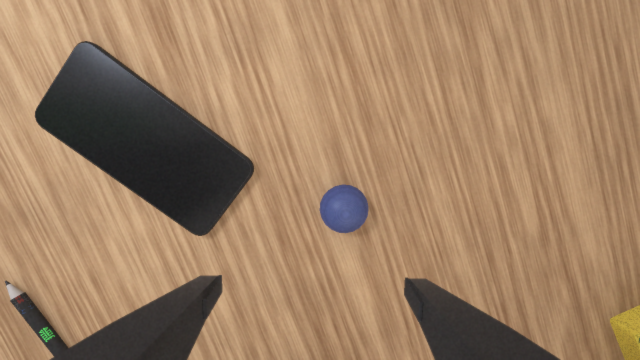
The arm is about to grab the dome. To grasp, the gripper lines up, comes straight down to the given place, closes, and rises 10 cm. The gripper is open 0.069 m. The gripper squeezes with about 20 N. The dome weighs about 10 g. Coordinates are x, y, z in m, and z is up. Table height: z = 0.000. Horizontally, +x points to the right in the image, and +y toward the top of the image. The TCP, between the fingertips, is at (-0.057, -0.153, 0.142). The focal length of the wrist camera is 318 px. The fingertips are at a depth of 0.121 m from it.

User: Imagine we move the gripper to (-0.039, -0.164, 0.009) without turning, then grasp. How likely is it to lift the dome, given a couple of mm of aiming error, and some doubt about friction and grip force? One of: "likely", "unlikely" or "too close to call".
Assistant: too close to call

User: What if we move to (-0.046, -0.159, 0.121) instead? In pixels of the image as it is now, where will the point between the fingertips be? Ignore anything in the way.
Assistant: (339, 275)

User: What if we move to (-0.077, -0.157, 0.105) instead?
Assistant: (274, 256)

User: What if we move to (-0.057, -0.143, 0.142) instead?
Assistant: (313, 259)

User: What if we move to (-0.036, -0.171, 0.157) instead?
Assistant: (374, 355)
